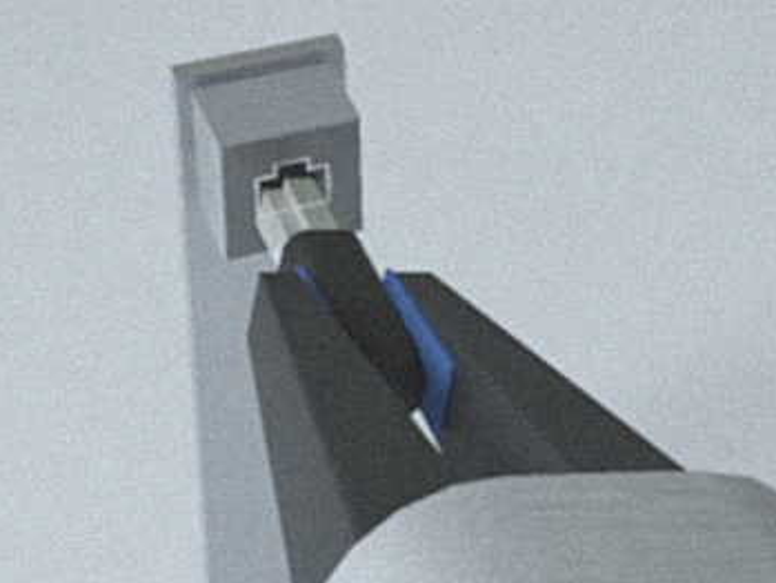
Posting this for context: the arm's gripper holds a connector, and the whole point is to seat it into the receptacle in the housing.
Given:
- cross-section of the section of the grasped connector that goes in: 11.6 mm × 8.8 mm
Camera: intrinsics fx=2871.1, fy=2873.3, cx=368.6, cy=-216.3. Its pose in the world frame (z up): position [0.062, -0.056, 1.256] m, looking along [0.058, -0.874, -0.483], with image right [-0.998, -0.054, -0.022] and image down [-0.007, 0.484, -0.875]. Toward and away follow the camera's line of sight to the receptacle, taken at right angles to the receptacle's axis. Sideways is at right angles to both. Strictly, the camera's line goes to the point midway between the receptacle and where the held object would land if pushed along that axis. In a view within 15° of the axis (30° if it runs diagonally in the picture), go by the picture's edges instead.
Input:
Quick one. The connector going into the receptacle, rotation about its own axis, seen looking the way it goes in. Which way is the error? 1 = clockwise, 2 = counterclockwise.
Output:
1
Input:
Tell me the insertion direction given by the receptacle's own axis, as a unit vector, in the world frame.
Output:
[0.36, -0.93, 0.00]
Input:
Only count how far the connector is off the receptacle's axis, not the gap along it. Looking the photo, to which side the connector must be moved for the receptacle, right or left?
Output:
Right
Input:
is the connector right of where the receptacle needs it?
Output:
no
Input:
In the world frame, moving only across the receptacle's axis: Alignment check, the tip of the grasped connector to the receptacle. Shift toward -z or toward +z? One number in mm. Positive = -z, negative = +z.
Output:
3.4
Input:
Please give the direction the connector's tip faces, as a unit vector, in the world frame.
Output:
[0.36, -0.93, -0.02]
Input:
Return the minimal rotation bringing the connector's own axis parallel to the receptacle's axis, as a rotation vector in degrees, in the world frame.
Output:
[-1, 0, 0]
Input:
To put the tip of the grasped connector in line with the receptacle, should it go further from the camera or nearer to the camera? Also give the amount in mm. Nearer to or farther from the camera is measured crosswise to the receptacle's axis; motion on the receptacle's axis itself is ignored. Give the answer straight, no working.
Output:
4.1 mm further
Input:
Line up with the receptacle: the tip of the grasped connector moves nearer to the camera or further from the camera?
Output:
further
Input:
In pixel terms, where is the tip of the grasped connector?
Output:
(292, 206)
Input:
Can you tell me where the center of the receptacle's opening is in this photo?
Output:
(292, 190)
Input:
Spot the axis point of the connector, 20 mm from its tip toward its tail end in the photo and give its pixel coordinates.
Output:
(327, 274)
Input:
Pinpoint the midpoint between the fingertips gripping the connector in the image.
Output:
(337, 301)
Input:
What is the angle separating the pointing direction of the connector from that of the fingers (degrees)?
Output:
6
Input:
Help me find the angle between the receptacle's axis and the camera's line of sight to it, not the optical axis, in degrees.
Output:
39
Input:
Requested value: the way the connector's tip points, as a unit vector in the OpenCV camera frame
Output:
[-0.31, -0.43, 0.85]
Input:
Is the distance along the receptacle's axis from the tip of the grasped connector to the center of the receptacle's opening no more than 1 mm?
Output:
no
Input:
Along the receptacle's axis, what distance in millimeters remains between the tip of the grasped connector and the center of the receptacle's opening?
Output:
8.6 mm
